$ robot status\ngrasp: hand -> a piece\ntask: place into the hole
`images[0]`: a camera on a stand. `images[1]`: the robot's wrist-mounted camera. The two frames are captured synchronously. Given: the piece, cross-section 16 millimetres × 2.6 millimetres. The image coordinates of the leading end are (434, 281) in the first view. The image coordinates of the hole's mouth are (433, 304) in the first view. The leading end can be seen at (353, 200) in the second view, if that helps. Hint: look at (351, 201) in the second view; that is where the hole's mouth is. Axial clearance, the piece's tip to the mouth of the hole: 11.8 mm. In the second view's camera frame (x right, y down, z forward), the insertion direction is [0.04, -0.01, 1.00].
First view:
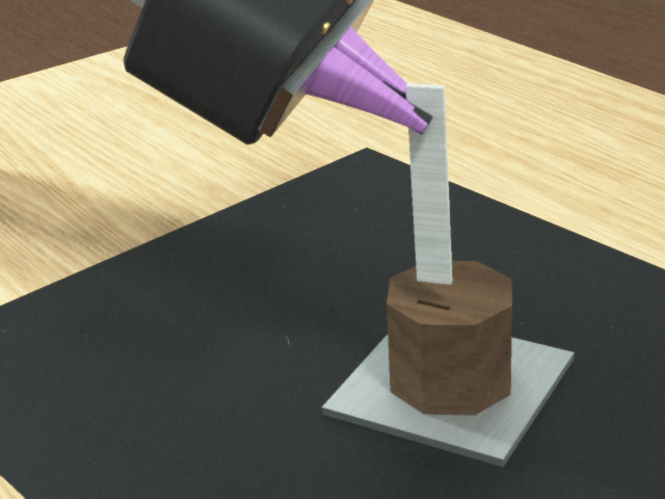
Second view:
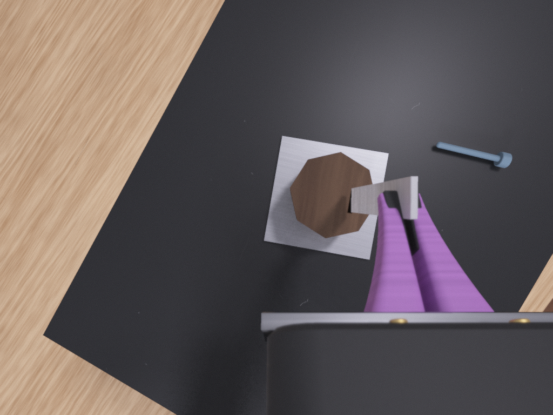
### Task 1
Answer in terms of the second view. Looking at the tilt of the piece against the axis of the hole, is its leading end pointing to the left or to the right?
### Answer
Left
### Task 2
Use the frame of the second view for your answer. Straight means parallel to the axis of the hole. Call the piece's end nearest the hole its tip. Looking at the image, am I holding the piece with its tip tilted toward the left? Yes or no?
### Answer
Yes
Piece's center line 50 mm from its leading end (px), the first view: (430, 185)
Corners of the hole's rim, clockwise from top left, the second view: (351, 189), (355, 190), (351, 213), (347, 212)
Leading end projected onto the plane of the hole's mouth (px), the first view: (435, 303)
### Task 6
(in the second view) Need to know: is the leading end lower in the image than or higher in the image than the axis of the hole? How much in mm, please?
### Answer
Higher, 1 mm
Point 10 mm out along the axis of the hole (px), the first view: (432, 285)
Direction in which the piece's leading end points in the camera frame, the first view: [0.08, 0.85, 0.52]
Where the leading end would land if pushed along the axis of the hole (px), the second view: (350, 200)
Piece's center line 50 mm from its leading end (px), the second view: (375, 199)
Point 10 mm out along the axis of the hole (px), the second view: (354, 201)
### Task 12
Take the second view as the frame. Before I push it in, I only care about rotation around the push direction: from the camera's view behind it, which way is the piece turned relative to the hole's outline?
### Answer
Counterclockwise
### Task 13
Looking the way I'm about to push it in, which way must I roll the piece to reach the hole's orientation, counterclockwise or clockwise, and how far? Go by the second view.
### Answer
Clockwise, 10°.
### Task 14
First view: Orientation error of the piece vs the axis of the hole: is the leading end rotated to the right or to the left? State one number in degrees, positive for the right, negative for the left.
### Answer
+1
